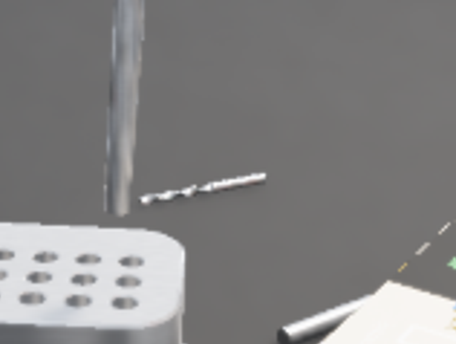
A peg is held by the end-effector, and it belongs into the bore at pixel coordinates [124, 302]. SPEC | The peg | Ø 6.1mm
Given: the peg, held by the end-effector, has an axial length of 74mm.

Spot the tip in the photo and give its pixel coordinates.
[116, 209]
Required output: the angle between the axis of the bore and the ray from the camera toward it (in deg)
61.3 deg
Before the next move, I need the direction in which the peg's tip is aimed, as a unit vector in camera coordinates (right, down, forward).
[-0.11, 0.84, 0.53]
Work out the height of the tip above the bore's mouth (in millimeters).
20.9 mm
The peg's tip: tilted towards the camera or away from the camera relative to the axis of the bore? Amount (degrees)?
Towards, 1.7 deg
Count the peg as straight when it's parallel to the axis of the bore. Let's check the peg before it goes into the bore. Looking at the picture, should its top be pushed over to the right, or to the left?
Left
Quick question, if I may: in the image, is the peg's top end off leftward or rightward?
It is off 3.4° rightward.
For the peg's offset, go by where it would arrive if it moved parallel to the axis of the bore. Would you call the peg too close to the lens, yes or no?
No
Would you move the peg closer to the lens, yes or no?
Yes
